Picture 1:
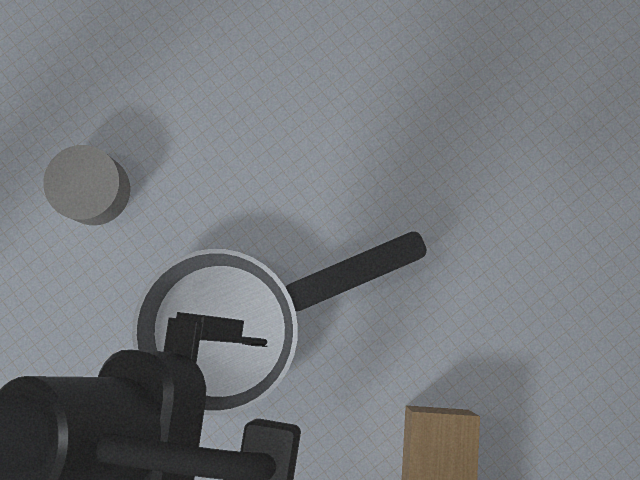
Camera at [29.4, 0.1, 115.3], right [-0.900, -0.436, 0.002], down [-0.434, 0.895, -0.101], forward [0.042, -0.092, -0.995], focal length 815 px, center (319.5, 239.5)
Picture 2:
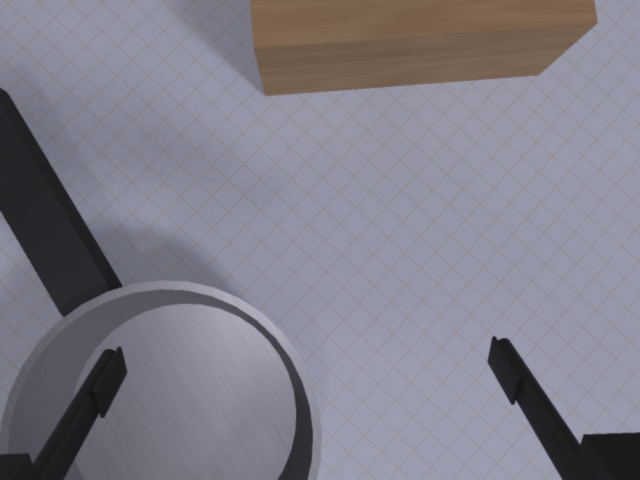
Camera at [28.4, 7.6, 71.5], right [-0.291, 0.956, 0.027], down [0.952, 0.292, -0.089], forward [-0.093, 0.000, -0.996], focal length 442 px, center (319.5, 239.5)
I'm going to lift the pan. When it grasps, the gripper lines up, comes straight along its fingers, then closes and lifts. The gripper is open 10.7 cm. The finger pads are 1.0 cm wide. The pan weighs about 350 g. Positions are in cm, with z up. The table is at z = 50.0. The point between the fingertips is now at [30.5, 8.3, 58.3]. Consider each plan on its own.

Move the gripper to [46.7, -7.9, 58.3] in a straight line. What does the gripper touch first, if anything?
Nothing

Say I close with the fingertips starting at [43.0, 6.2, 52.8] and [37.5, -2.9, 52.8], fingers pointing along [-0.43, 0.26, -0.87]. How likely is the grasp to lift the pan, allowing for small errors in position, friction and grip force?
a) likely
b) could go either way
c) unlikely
c

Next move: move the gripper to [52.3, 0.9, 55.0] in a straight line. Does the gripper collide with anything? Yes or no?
No
